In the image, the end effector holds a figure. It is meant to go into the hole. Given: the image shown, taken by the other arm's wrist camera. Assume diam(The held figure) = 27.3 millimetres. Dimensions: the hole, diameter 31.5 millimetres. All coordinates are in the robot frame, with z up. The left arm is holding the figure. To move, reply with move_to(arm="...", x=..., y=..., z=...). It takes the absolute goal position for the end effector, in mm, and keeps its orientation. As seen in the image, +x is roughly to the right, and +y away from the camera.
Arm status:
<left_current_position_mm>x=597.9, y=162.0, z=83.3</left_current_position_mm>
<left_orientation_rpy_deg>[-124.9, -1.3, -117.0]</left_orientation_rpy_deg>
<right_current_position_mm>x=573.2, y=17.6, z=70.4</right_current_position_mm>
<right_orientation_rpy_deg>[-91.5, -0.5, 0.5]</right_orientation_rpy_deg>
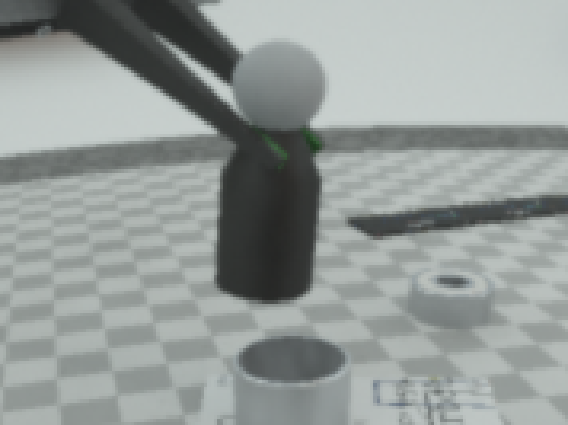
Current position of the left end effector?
x=597.9, y=162.0, z=83.3
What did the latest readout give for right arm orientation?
[-91.5, -0.5, 0.5]
